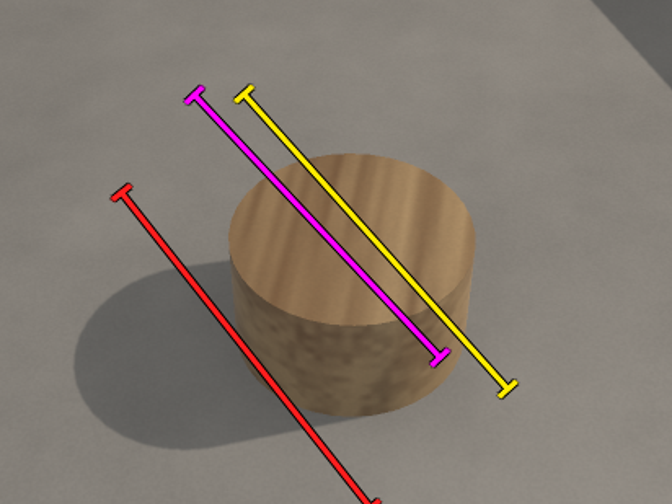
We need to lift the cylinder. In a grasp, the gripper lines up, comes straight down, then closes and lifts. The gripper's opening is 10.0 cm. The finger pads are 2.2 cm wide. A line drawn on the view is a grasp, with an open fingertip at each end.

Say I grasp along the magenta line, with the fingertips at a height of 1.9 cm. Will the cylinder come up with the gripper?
Yes.
